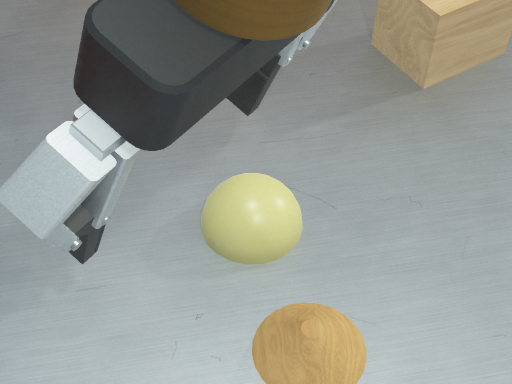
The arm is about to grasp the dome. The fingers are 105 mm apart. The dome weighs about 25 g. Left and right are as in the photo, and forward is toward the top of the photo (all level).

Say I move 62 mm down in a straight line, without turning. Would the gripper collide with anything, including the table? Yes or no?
Yes
